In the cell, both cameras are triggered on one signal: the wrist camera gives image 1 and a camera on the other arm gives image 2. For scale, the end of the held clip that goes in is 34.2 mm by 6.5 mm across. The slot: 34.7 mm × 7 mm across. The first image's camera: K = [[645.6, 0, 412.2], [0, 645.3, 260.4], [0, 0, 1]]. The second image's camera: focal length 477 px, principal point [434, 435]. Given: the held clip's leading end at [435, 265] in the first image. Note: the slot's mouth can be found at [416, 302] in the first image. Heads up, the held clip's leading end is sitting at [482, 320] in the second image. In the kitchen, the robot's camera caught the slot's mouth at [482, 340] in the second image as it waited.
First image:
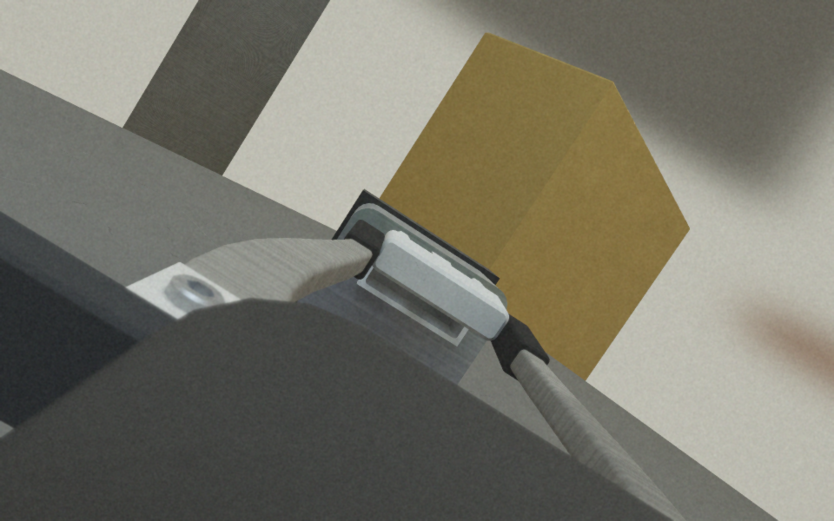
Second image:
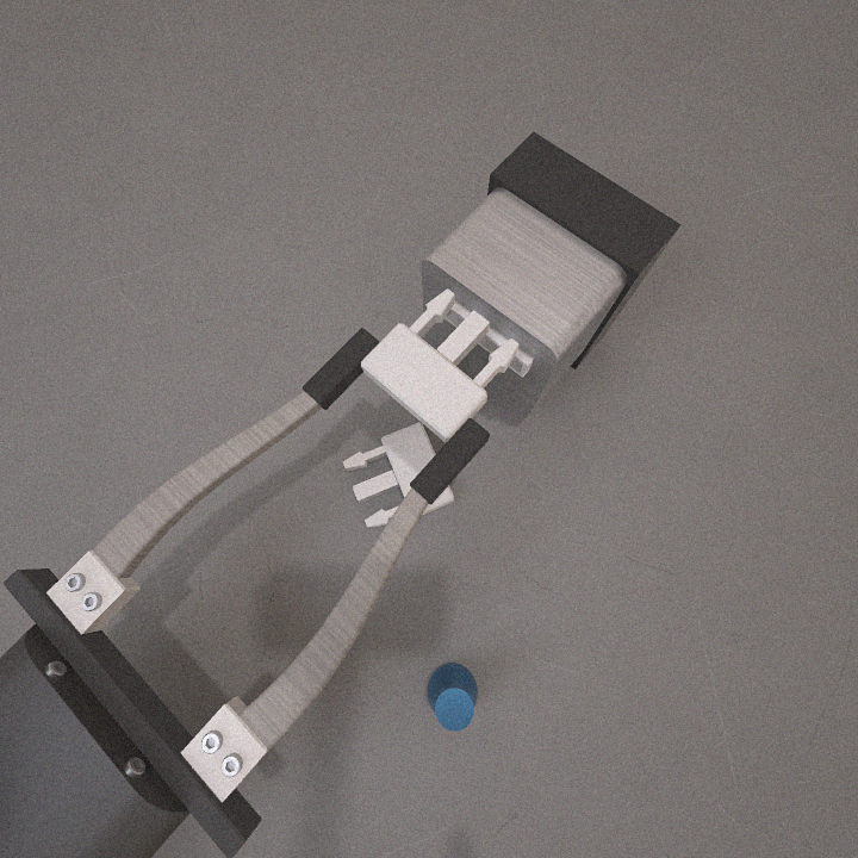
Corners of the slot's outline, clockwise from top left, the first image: [376, 263], [467, 321], [455, 339], [364, 282]
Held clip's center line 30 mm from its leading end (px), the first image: [439, 284]
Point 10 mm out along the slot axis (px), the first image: [418, 308]
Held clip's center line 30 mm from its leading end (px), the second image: [421, 385]
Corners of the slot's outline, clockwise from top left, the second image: [445, 307], [523, 364], [519, 373], [445, 317]
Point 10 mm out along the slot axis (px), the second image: [465, 359]
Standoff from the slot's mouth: 0.6 mm
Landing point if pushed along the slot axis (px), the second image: [483, 318]
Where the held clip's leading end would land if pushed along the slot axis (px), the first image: [435, 265]

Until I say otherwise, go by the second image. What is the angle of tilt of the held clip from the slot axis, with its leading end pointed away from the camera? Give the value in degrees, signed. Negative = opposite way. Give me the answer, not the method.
-4

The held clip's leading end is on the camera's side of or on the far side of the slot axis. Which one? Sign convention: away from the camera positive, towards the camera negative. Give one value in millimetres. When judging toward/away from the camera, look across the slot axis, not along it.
-12.3

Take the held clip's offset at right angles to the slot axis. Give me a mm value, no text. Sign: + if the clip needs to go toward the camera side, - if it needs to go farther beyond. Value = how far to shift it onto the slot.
-12.3

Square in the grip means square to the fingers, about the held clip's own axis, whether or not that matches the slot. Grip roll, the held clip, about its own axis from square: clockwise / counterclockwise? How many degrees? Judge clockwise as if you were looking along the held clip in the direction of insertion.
0°

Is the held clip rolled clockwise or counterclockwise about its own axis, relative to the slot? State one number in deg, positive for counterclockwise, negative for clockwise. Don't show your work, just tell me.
0

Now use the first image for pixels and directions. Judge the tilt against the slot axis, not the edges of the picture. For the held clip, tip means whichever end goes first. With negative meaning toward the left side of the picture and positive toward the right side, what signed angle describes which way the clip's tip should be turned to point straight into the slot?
-3°
